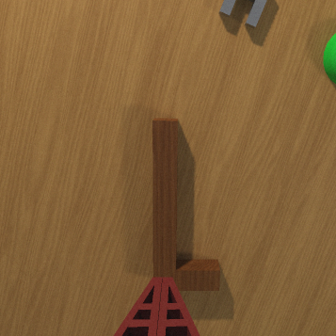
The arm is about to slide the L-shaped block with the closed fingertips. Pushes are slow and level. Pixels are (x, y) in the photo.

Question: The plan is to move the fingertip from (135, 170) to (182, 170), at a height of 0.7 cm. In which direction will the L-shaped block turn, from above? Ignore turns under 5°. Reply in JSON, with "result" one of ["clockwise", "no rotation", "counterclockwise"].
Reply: {"result": "clockwise"}
